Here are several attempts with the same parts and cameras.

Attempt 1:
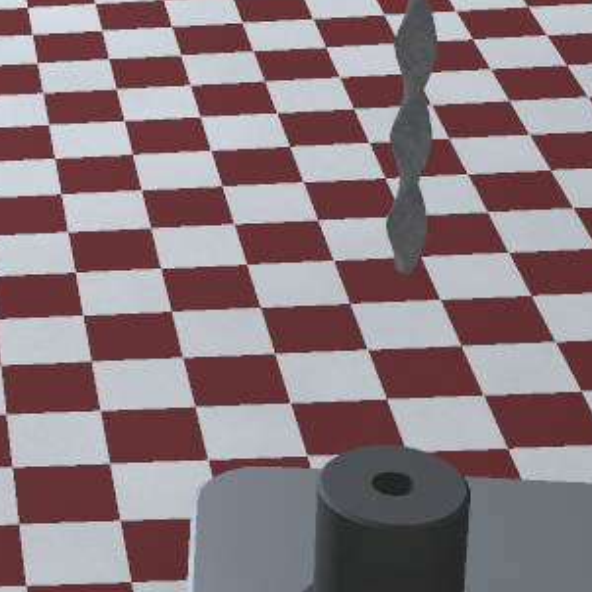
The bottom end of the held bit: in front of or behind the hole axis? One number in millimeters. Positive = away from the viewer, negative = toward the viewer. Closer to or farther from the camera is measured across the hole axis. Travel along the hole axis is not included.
0
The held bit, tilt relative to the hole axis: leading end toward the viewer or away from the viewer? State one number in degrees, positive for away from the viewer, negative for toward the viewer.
0.0
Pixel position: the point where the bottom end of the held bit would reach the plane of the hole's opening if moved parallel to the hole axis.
x=393, y=483

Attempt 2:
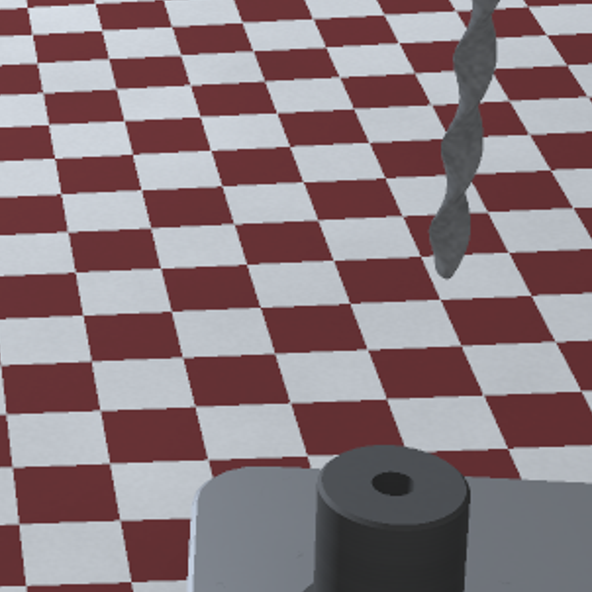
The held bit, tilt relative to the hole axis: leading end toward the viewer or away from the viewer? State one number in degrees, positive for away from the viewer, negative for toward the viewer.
4.2
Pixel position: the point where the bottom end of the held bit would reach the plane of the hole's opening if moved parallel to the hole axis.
x=431, y=486

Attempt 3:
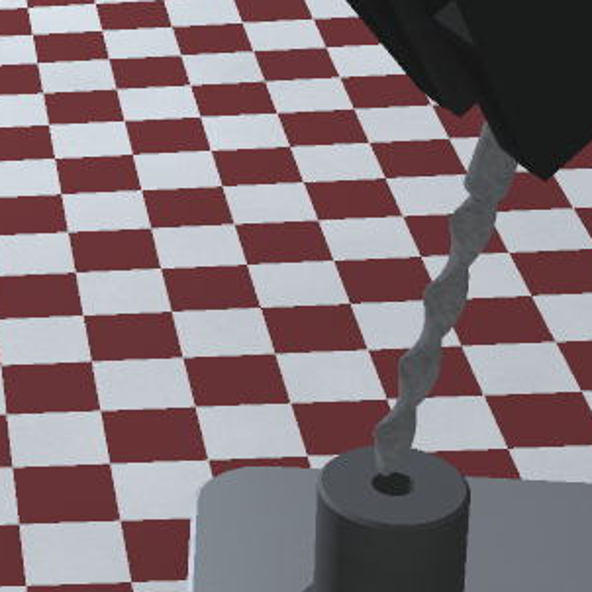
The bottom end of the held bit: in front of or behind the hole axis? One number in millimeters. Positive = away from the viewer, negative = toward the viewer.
-6
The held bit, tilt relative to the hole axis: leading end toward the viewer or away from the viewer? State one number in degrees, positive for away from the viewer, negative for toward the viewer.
13.0
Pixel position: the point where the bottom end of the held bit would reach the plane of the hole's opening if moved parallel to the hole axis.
x=381, y=517

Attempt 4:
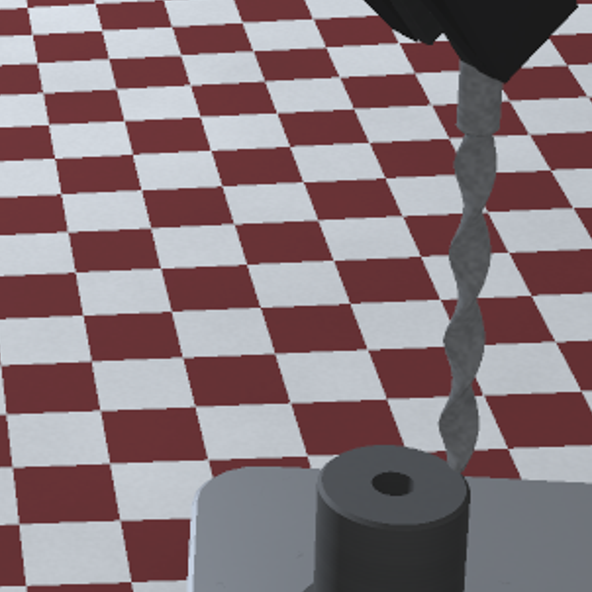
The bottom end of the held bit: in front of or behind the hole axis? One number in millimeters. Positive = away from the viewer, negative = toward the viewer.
-4
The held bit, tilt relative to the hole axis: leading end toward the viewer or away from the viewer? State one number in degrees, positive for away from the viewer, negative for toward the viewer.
0.0
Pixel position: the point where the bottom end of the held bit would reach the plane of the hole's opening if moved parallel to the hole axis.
x=453, y=512

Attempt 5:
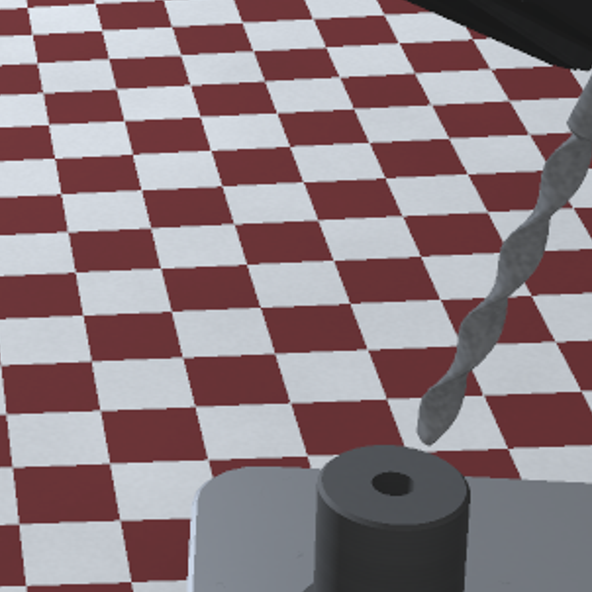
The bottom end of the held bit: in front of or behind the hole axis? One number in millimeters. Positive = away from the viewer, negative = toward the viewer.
2
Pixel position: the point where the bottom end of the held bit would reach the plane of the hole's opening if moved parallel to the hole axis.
x=422, y=474

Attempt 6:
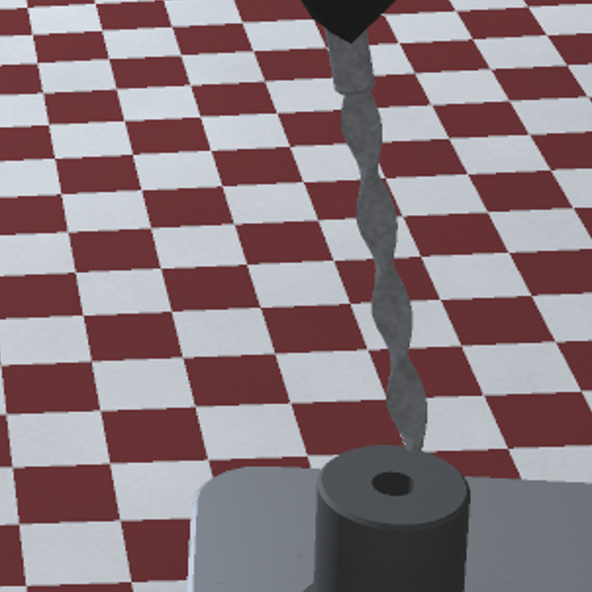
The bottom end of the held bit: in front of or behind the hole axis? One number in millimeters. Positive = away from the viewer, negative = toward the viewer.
-3
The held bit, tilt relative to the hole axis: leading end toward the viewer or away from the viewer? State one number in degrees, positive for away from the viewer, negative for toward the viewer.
-11.8
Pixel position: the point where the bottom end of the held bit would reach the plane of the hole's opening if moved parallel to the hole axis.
x=410, y=505

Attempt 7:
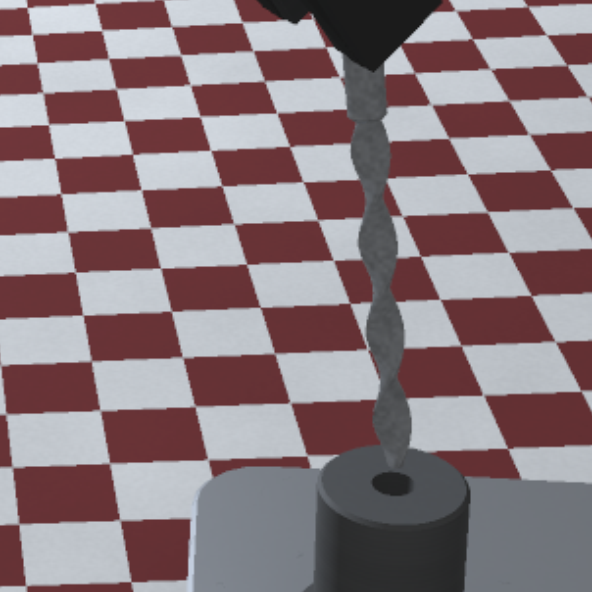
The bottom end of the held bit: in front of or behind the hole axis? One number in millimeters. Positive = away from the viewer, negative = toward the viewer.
1
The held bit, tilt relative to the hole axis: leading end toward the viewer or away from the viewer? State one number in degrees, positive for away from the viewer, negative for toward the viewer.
-9.6
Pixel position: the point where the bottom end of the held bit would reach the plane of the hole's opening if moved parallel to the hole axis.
x=394, y=477

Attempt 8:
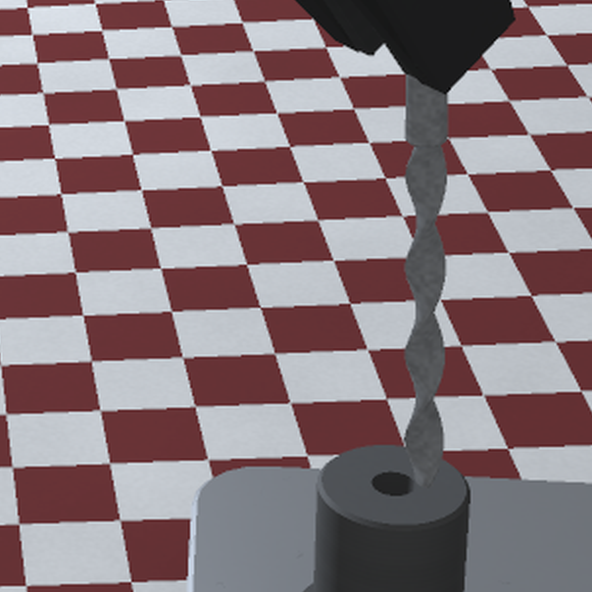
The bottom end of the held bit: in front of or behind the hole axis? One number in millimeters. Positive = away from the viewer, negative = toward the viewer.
-3
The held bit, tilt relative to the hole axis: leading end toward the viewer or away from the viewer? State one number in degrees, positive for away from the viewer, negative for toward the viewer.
-3.5
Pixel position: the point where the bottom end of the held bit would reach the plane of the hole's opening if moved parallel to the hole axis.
x=422, y=502
